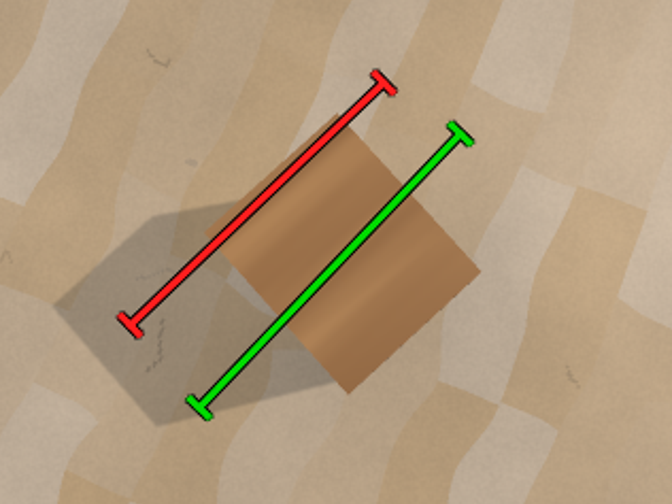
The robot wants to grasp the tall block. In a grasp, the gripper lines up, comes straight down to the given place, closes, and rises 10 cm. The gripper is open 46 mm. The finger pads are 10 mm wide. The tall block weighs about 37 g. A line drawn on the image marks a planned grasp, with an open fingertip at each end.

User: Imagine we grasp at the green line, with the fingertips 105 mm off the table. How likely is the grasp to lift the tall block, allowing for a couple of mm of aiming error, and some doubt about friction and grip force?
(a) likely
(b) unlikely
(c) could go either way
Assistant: b
